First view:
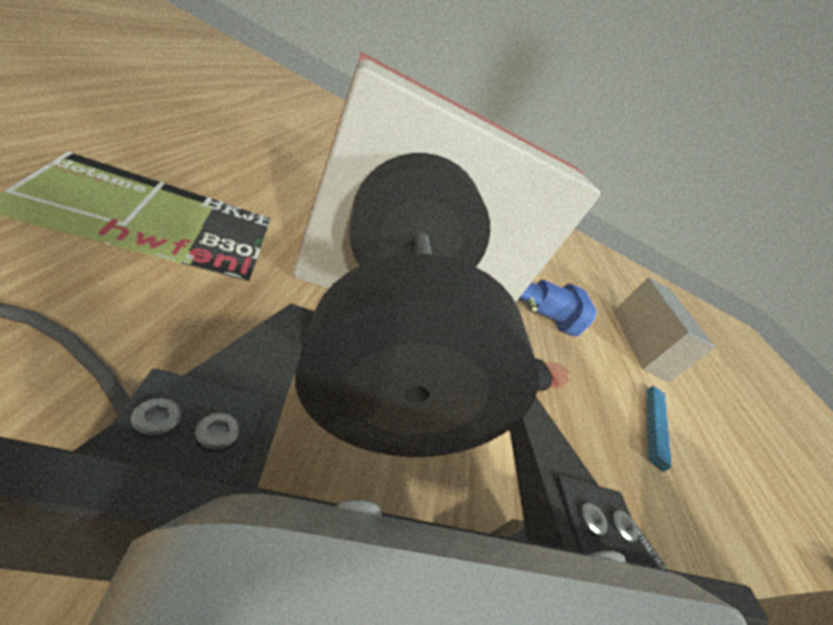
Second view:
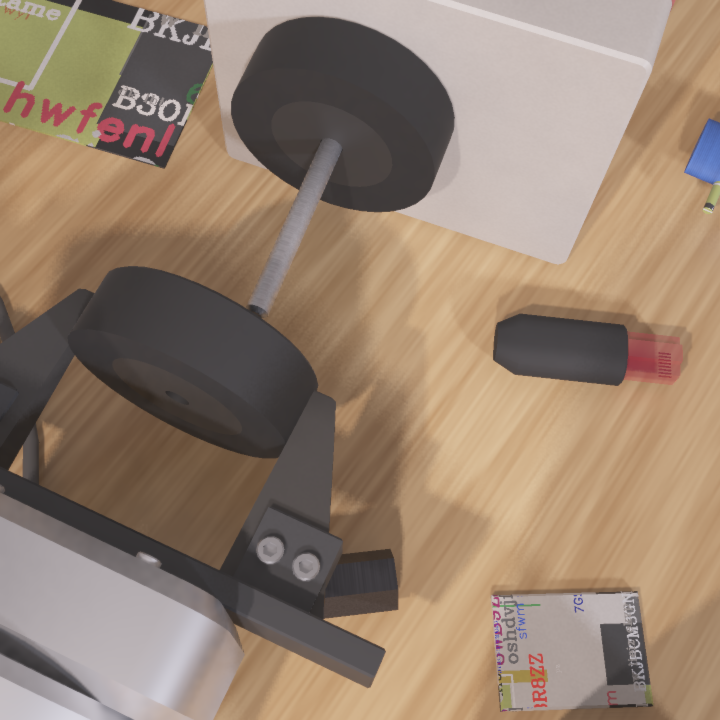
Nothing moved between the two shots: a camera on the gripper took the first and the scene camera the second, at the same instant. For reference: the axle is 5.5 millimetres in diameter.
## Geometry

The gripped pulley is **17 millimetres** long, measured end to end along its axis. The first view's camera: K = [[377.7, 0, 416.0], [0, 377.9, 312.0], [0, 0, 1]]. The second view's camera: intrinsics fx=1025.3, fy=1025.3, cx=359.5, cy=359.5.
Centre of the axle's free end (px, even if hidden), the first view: (436, 328)
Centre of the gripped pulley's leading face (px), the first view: (416, 342)
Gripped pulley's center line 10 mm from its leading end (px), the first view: (416, 371)
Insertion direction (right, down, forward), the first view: [-0.08, -0.65, 0.75]
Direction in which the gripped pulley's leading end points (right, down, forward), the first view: [0.00, -0.64, 0.77]
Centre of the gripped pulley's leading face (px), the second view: (212, 335)
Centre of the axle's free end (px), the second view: (255, 315)
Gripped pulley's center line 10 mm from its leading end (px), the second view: (191, 372)
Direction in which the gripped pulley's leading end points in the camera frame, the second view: [0.42, -0.84, 0.36]
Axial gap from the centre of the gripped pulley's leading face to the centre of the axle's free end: 8.2 mm
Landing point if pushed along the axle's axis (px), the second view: (226, 304)
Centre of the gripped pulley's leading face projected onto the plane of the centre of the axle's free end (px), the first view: (414, 321)
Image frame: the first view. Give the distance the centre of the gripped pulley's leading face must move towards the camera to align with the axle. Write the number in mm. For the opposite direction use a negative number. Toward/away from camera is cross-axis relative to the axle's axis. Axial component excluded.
-4.1
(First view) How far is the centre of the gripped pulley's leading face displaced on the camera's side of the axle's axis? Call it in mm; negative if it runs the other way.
4.1
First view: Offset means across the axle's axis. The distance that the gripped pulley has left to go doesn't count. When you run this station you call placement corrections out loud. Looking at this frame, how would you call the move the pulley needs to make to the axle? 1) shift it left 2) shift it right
2
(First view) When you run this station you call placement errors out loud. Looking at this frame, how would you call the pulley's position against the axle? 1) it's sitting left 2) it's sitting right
1
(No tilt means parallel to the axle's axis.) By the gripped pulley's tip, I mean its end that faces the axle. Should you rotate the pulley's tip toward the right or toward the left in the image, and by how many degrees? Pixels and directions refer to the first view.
Toward the left, 4°
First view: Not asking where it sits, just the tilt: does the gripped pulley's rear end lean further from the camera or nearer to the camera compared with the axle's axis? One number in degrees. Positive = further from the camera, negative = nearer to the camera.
-2
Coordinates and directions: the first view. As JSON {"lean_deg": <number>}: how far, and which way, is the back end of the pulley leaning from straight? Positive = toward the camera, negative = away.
{"lean_deg": 2}
